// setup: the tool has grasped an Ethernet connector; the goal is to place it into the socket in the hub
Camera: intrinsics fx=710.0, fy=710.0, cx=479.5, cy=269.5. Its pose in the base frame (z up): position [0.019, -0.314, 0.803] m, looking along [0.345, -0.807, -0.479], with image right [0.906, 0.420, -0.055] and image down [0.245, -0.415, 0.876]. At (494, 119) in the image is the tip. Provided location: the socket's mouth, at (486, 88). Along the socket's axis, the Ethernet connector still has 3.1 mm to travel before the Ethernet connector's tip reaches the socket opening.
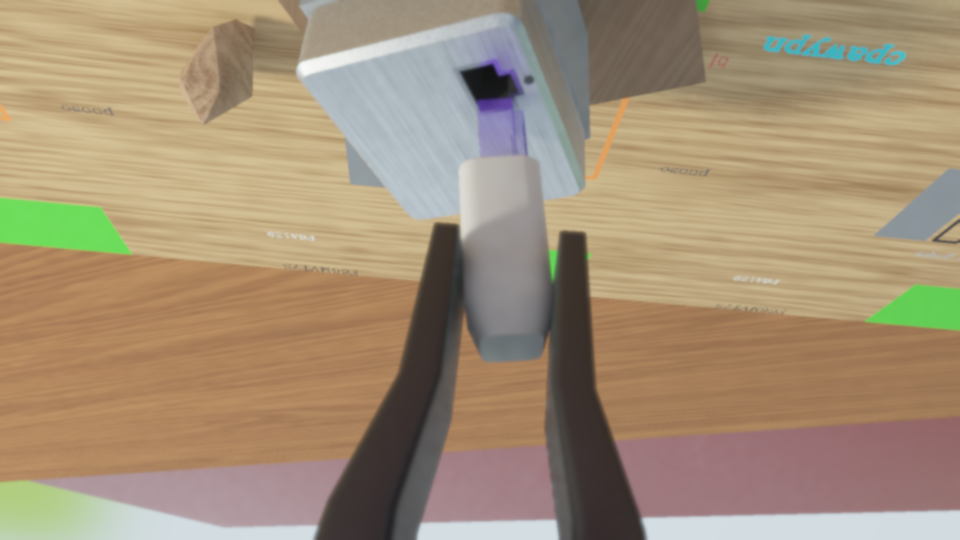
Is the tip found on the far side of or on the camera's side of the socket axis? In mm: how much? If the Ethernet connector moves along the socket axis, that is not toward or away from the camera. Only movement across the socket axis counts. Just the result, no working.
Far side, 5 mm
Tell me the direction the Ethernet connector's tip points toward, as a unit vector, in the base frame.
[-0.08, -0.06, -0.99]
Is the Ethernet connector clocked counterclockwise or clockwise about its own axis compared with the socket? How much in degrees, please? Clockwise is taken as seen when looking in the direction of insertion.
Clockwise, 18°
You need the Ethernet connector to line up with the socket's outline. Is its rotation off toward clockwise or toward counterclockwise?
It's off toward clockwise.
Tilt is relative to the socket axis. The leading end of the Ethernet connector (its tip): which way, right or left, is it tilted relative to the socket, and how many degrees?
Left, 6°
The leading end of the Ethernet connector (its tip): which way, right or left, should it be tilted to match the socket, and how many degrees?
Right, 6°
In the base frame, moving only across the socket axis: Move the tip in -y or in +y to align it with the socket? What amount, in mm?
+y, 4 mm
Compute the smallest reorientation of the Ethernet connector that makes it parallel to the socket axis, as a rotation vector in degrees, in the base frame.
[3, -5, 0]
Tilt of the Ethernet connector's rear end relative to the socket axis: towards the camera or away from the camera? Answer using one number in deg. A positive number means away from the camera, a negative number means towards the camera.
-1
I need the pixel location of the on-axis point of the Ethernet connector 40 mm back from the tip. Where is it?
(508, 301)
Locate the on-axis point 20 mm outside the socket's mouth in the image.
(481, 173)
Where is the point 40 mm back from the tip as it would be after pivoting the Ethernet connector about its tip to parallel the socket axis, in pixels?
(484, 303)
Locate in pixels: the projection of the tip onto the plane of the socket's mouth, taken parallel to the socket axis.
(495, 107)
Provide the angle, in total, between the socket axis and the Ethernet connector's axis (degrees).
6°
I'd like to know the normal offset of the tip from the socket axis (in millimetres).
5 mm
